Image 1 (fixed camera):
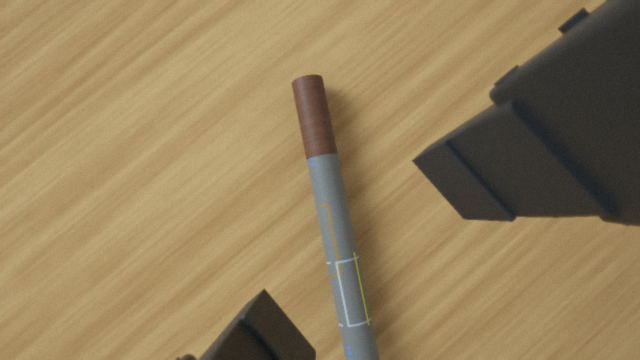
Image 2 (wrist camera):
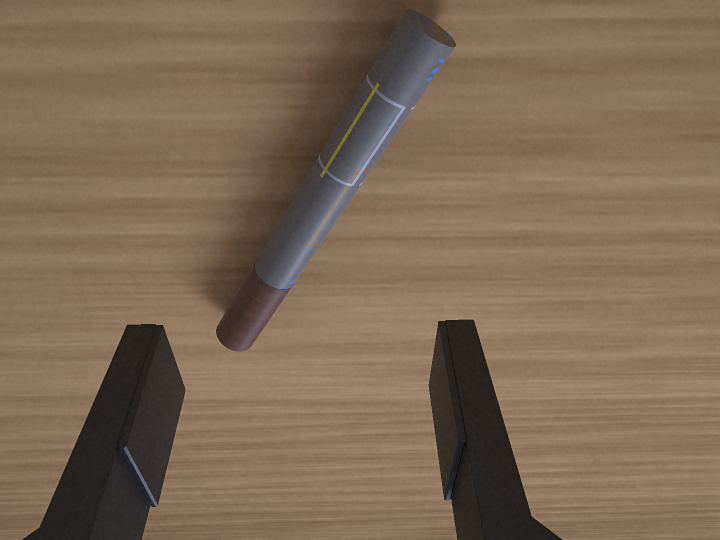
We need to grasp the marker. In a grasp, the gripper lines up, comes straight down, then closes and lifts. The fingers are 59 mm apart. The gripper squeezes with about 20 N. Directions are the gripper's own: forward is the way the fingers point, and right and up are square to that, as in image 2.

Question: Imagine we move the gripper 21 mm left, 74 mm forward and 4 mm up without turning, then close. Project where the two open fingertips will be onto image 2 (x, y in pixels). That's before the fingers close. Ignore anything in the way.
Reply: [155, 166] and [340, 165]

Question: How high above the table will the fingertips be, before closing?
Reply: 4 mm

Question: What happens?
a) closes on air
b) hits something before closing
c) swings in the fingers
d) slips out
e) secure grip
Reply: b

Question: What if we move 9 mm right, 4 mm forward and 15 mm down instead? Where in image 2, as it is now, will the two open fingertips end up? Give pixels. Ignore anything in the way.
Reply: [226, 381] and [459, 377]

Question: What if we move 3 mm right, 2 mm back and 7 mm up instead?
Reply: [180, 345] and [450, 340]

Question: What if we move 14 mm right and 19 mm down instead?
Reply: [249, 405] and [481, 401]
